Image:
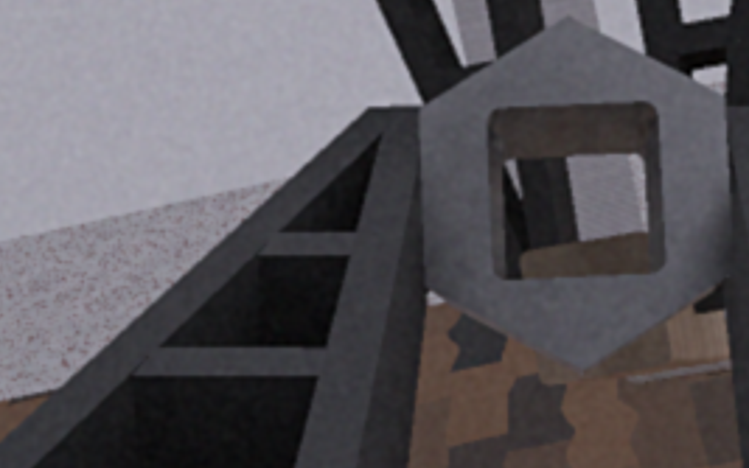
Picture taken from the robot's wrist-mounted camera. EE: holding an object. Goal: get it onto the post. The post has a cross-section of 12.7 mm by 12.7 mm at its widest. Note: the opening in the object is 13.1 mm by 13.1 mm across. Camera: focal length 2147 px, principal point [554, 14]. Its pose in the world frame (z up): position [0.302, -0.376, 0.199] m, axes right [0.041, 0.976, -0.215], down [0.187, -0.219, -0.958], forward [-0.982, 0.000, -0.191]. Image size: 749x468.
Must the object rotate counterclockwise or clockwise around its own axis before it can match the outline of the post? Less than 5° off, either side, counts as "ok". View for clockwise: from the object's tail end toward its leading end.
counterclockwise

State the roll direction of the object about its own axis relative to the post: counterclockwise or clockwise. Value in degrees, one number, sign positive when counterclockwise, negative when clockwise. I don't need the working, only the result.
-7

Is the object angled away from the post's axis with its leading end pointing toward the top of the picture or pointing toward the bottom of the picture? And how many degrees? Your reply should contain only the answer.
down, 1°

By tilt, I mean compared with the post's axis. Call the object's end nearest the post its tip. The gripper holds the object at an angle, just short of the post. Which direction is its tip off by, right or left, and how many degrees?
Left, 9 degrees

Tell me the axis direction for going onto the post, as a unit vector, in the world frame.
[-0.92, 0.13, -0.37]

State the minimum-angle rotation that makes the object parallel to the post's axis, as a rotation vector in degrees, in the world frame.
[3, -1, -8]

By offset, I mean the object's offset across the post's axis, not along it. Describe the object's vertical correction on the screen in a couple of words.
Move it down

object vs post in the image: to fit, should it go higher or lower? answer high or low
low

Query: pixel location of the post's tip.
[595, 307]

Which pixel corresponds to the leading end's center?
[575, 227]

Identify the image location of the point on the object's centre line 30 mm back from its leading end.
[575, 196]

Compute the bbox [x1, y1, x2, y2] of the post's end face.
[518, 228, 673, 386]

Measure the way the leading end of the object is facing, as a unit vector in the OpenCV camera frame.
[0.01, 0.18, 0.98]

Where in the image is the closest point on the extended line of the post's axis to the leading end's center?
[585, 306]

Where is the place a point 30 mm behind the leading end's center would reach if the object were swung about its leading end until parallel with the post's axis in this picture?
[516, 206]

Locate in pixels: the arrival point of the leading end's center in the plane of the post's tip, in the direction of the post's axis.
[585, 230]
